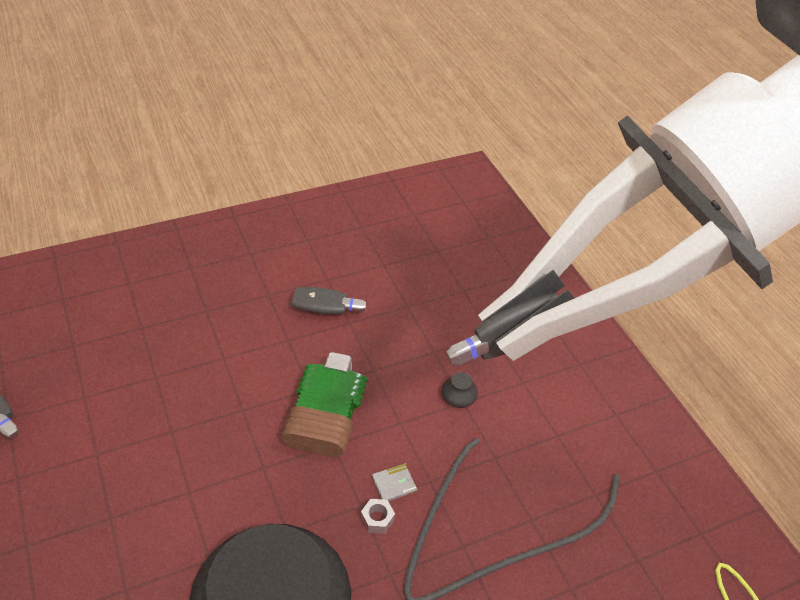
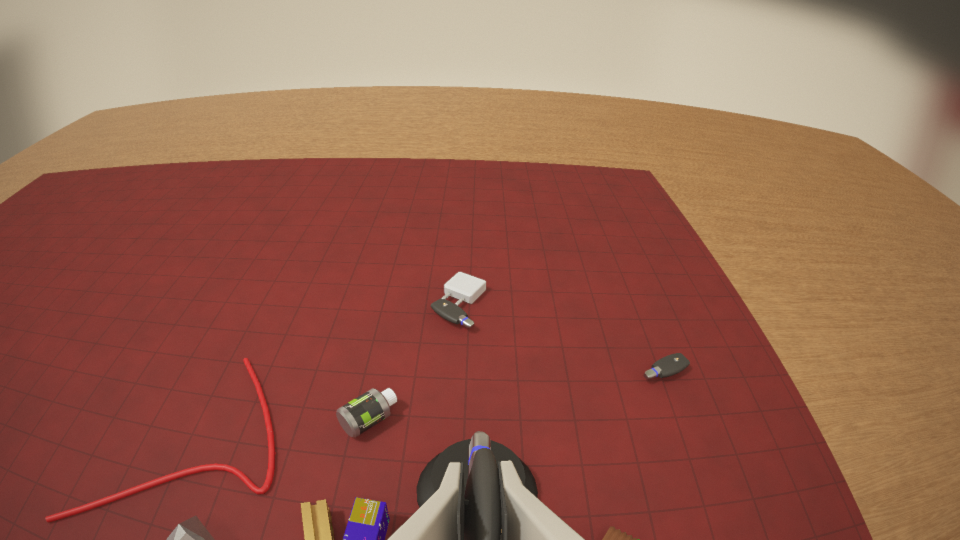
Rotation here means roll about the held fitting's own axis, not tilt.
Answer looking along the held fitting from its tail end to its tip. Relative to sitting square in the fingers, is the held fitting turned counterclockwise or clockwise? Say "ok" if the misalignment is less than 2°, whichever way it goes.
clockwise
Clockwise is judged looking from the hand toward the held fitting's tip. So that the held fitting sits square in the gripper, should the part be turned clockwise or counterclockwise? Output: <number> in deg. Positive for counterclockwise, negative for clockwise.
+15
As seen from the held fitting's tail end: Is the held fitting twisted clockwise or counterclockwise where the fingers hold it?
clockwise
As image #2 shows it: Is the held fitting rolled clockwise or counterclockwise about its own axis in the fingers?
clockwise
